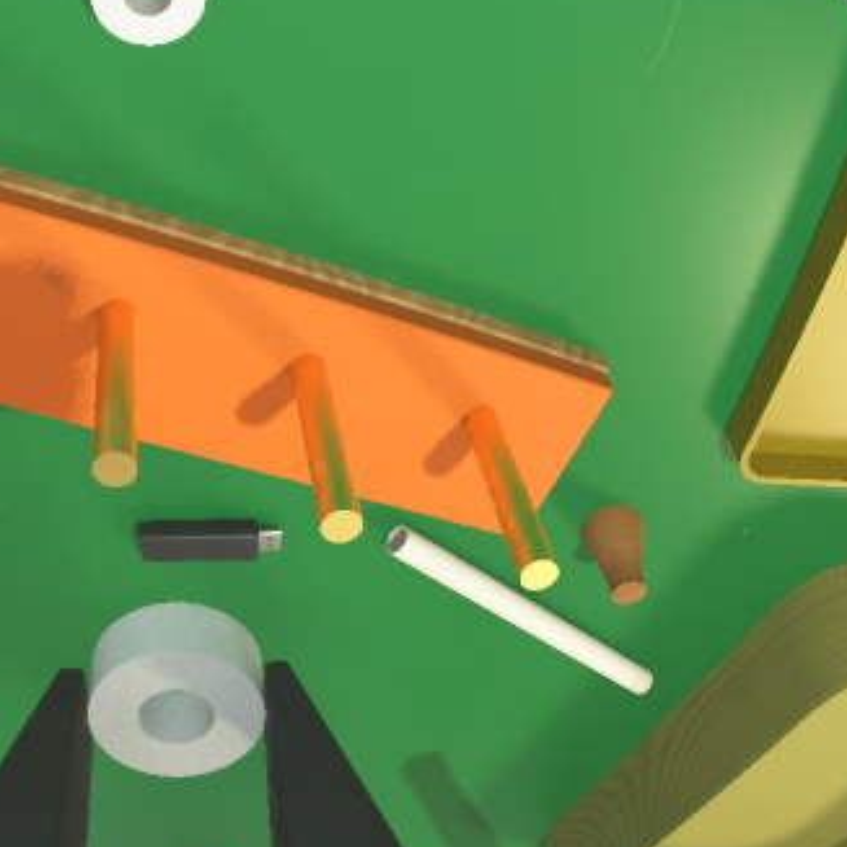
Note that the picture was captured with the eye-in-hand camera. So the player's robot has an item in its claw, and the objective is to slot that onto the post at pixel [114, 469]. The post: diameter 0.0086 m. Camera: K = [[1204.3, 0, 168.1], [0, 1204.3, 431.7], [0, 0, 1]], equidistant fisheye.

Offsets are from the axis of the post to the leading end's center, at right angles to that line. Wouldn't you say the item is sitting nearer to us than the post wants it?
Yes
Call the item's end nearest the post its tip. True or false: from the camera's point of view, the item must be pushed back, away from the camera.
True
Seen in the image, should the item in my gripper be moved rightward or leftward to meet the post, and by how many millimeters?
Leftward, 9 mm
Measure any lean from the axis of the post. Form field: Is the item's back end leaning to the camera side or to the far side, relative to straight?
The back end leans 5° to the camera side.
